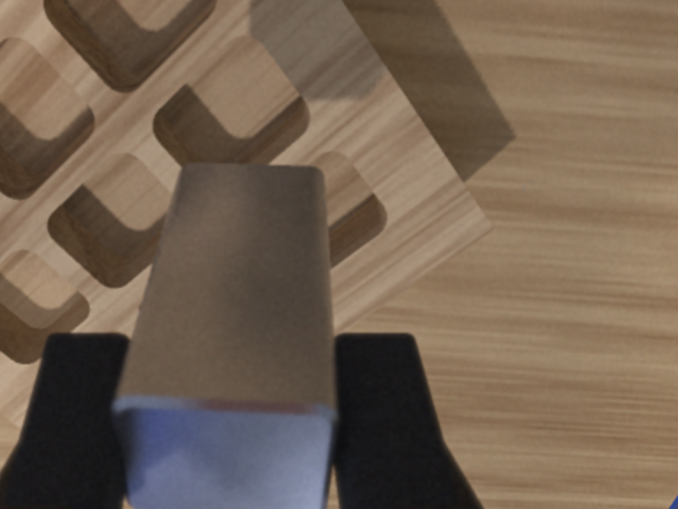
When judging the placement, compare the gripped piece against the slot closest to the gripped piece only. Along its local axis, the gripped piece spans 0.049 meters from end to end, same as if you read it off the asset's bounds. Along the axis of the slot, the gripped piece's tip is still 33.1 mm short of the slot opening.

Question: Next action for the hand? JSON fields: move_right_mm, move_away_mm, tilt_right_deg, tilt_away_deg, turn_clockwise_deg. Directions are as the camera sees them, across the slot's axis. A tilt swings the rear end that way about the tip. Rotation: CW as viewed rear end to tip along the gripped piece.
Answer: {"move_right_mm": -2.7, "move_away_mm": -3.4, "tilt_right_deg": 4, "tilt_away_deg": -4, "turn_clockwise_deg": -41}
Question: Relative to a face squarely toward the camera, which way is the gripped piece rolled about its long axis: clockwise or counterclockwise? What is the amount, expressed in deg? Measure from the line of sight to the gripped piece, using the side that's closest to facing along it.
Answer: Counterclockwise, 5°
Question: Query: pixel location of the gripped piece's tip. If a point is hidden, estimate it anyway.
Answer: (250, 216)
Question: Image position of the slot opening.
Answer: (231, 122)
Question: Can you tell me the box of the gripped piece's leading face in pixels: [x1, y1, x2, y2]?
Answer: [183, 165, 320, 263]
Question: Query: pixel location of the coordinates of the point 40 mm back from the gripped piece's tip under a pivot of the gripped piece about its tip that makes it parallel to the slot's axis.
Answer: (259, 379)
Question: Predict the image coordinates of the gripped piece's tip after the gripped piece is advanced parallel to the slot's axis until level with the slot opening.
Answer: (246, 142)
